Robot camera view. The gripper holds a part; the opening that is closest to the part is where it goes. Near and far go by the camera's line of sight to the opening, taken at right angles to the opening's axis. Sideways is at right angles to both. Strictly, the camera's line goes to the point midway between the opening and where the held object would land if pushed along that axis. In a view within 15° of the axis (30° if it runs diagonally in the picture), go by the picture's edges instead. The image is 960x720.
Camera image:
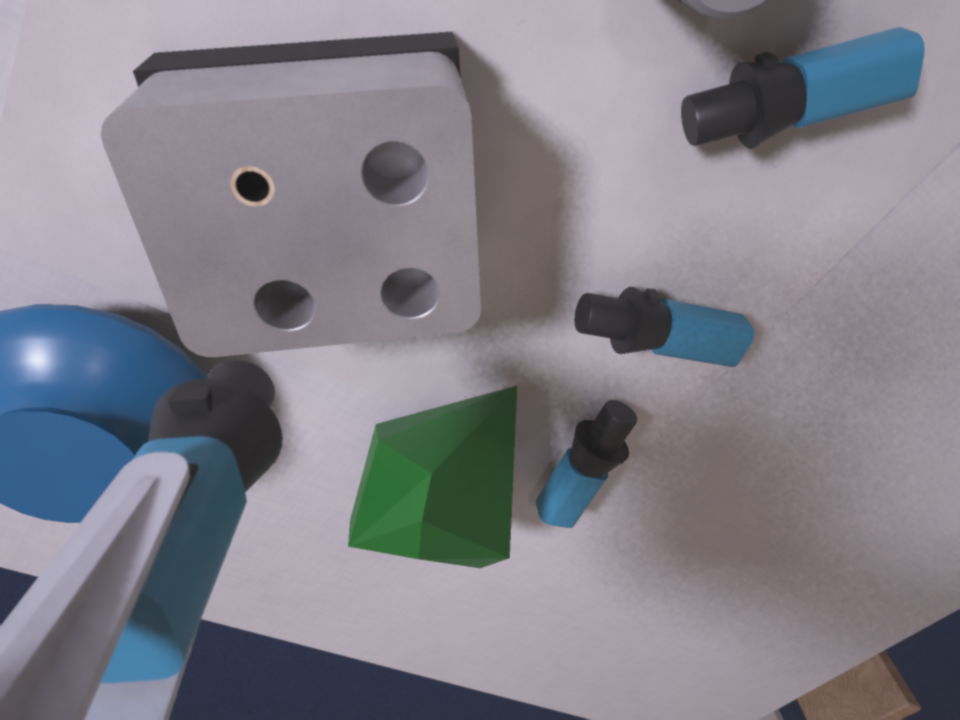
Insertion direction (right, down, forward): [-0.11, -0.61, 0.79]
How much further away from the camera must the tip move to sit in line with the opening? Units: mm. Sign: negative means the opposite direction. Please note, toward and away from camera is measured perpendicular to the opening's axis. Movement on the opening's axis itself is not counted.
0.5
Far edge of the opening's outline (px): (278, 328)
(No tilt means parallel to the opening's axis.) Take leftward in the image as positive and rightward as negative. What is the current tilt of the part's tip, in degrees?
-7°
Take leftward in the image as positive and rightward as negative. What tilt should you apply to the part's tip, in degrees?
7°
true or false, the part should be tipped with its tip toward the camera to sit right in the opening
true
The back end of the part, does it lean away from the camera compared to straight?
No
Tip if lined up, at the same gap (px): (264, 393)
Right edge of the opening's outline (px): (313, 313)
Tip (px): (241, 387)
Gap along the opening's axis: 45.5 mm
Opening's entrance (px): (284, 306)
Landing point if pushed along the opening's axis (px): (265, 299)
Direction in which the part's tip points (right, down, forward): [-0.04, -0.49, 0.87]
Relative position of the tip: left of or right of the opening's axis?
Left
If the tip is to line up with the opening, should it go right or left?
Right
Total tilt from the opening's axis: 9°
